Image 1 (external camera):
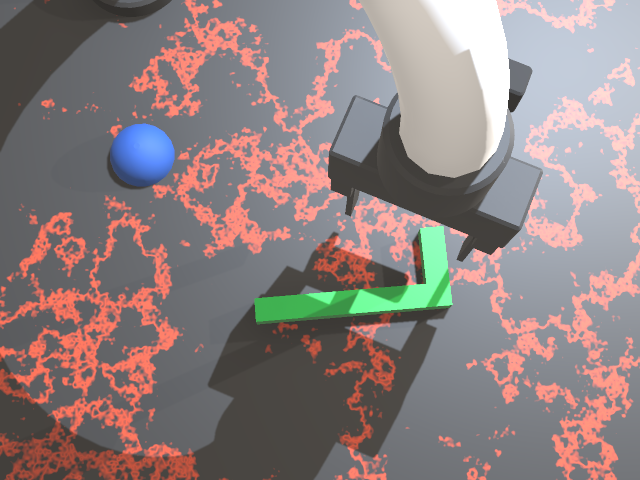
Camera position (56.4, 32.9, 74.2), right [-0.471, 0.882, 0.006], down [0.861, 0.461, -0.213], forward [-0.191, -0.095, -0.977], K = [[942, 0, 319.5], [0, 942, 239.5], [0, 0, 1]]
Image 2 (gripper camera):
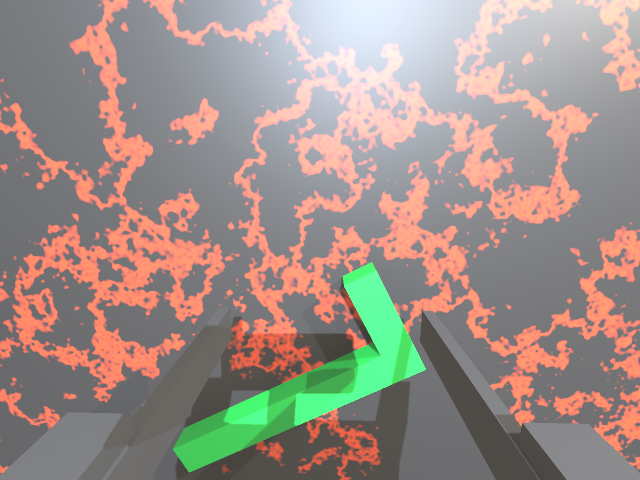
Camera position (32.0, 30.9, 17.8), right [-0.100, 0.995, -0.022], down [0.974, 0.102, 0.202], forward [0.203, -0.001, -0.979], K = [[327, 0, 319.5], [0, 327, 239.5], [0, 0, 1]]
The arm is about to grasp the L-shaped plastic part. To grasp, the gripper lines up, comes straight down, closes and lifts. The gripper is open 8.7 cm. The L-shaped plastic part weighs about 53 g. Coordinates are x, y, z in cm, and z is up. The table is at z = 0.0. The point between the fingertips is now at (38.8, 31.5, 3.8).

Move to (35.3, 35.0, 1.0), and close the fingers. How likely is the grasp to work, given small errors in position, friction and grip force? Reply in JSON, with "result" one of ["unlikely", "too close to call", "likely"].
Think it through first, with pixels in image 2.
Open fingertips: (316, 243) and (483, 245)
Their height above the table: 1.0 cm
Way in: clear.
Between the pads: nothing. They close 0.5 cm to the side of it.
Answer: {"result": "unlikely"}
